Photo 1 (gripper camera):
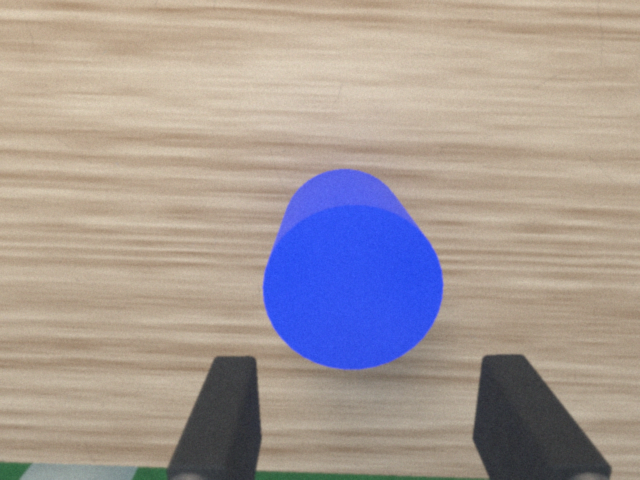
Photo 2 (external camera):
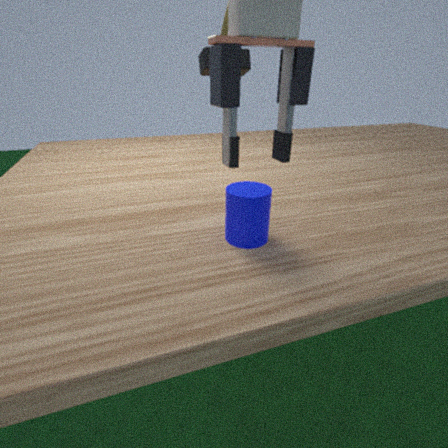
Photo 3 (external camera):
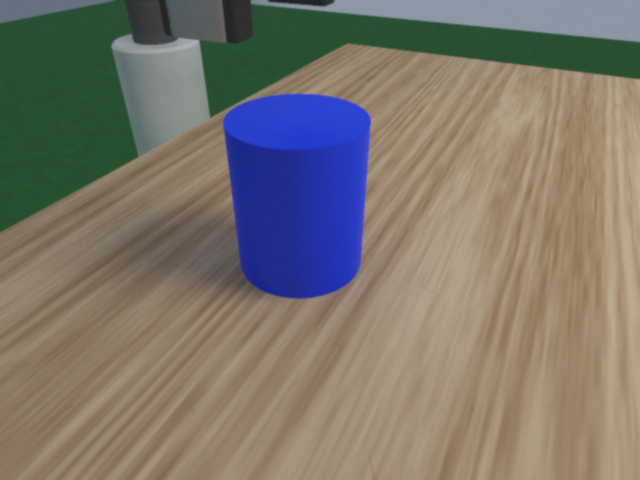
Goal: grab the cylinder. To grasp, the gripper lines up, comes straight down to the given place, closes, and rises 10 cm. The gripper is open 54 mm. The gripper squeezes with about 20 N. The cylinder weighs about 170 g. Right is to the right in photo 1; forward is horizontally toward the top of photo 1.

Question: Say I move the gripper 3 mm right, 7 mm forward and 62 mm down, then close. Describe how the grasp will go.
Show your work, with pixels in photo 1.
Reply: Open fingertips: (289, 278) and (430, 276)
Their height above the table: 44 mm
Way in: a finger hits the cylinder at (278, 273).
Answer: A finger hits the cylinder on the way in.

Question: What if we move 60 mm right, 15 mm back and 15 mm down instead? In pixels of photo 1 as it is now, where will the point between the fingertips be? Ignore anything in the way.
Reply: (565, 409)

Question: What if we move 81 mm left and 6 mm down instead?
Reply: (59, 382)
